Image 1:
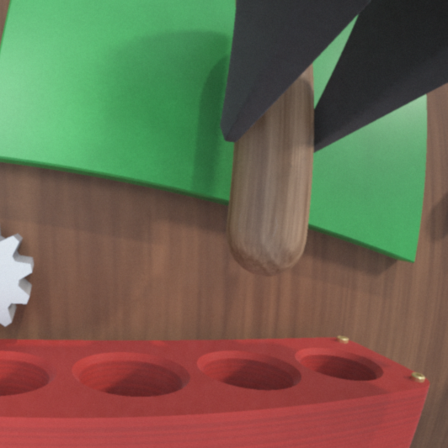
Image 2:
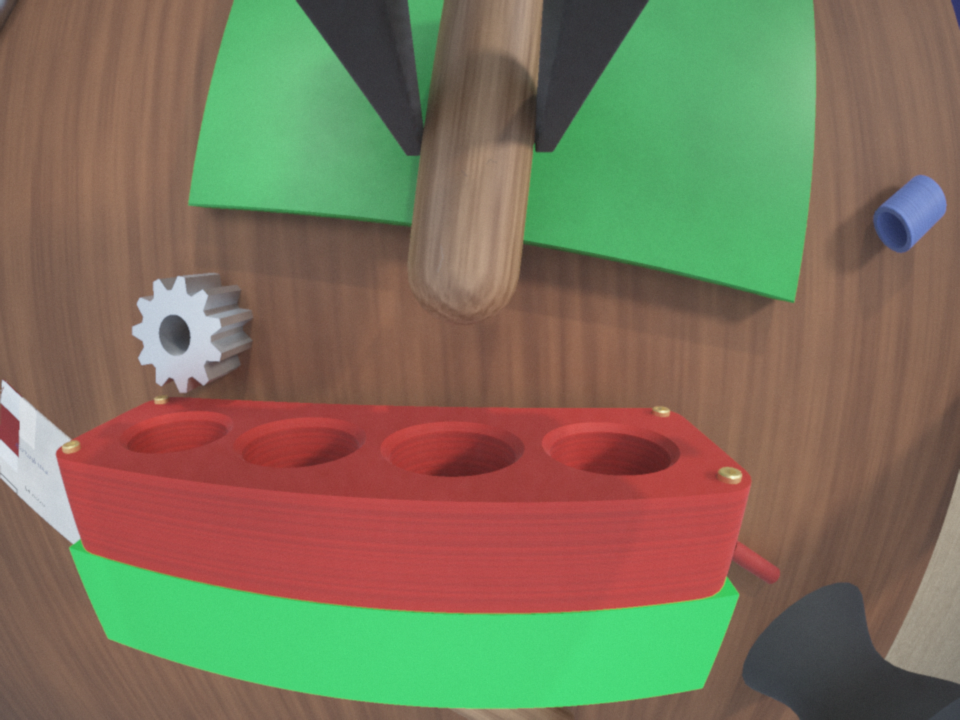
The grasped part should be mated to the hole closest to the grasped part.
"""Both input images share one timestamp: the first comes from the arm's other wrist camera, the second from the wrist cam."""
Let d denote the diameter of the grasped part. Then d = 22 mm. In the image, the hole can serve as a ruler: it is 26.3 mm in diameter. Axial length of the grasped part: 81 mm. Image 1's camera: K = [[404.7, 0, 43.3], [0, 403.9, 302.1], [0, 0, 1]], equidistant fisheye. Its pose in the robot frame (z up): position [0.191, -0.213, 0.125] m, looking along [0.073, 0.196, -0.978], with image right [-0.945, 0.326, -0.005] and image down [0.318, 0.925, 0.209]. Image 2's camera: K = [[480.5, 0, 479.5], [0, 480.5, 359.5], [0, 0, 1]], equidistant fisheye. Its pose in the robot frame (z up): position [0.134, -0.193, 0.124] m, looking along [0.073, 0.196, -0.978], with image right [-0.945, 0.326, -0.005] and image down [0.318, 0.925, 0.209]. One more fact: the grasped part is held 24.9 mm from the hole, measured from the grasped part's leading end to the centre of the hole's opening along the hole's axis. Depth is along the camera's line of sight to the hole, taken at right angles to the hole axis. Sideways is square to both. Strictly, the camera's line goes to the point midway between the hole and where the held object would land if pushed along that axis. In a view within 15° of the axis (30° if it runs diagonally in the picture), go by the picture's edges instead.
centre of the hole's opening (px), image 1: [249, 368]
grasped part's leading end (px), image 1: [260, 275]
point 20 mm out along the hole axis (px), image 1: [259, 295]
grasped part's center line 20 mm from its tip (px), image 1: [269, 199]
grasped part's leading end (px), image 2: [457, 323]
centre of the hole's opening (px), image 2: [452, 445]
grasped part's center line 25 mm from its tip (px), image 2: [471, 198]
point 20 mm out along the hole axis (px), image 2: [452, 350]
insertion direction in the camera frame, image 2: [-0.01, 0.98, 0.21]
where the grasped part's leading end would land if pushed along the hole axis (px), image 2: [457, 441]
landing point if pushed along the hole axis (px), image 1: [248, 365]

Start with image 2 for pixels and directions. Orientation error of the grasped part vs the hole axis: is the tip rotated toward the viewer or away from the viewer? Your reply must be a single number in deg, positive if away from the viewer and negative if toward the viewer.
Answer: -1

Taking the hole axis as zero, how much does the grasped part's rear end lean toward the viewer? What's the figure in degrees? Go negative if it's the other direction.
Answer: -1

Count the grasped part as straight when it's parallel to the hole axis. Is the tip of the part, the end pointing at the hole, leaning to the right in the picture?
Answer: No

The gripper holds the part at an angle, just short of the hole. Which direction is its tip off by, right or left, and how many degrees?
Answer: Left, 6 degrees

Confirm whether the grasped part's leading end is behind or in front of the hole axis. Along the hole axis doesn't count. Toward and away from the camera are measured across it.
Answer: behind
